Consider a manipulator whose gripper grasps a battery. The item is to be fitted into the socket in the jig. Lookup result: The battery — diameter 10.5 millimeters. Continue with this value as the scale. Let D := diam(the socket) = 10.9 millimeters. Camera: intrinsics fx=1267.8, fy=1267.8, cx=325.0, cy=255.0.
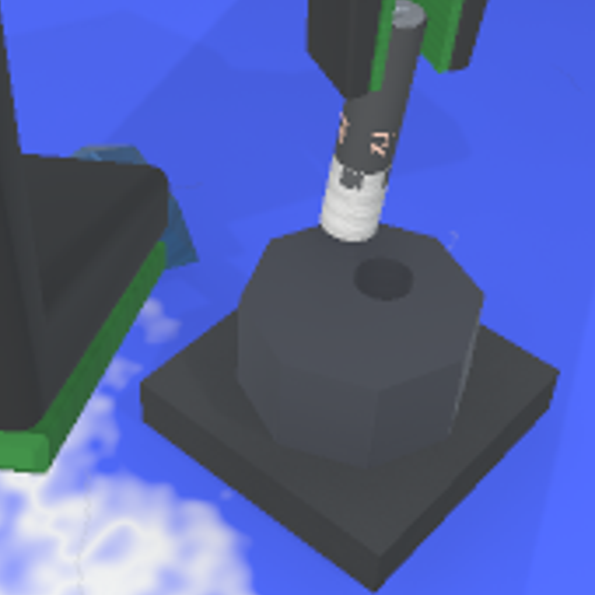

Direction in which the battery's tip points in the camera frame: [-0.17, 0.77, 0.62]
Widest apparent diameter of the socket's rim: 62 px
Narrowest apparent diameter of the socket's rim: 42 px
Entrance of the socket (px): (383, 278)
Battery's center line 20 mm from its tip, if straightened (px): (357, 137)
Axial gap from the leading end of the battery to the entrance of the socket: 1.7 mm
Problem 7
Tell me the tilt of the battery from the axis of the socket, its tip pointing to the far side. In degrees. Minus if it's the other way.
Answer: -4
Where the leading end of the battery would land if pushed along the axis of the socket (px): (347, 231)
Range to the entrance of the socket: 22.4 cm
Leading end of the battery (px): (348, 224)
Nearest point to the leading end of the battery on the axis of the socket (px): (384, 271)
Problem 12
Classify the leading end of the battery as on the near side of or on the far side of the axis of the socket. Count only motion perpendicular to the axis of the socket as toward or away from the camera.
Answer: Far side
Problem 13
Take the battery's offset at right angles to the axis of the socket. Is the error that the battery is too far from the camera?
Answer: Yes
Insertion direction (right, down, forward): [-0.07, 0.73, 0.68]
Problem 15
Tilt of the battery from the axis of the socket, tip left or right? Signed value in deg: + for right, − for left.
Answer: -5
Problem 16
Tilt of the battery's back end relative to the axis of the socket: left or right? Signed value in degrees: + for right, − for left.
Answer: 5
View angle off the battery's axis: 53 degrees
